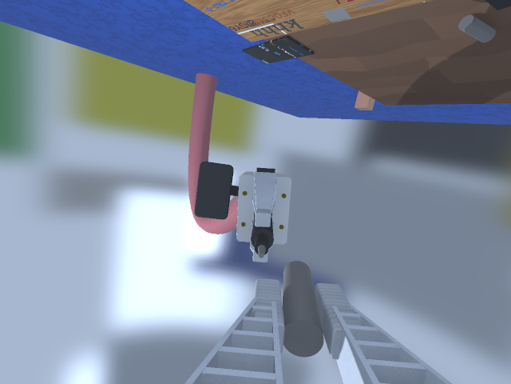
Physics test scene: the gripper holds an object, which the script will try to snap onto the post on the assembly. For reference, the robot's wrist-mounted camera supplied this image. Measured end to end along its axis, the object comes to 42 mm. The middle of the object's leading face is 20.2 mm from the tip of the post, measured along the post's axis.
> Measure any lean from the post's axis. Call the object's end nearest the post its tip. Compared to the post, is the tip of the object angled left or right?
Right.
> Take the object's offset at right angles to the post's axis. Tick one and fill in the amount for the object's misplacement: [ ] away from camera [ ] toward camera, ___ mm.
Away from camera, 2.2 mm
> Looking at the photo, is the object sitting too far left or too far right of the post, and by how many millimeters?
Too far right, 18.0 mm
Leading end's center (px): (297, 273)
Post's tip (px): (261, 255)
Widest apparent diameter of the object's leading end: 28 px
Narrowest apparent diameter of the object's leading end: 25 px
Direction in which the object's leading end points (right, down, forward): [0.13, -0.16, 0.98]
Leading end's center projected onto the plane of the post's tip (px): (292, 256)
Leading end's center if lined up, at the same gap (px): (260, 272)
